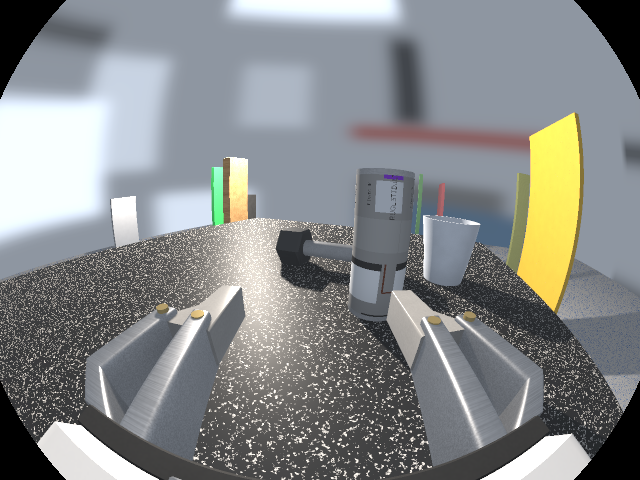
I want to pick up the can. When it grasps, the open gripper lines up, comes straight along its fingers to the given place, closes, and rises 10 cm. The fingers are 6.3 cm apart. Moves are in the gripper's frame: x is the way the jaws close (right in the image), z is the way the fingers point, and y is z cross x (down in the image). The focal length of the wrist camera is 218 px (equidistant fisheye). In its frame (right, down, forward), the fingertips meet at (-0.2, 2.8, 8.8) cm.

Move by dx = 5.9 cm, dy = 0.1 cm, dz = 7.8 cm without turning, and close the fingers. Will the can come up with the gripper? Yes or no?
No

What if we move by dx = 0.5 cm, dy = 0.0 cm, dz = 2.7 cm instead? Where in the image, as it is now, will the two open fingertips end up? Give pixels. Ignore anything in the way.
(268, 279) and (383, 281)

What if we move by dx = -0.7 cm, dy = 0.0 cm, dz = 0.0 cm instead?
(227, 300) and (372, 306)

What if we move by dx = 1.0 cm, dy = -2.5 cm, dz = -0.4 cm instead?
(259, 251) and (424, 255)

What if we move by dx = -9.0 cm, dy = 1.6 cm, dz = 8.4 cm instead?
(184, 263) and (246, 267)
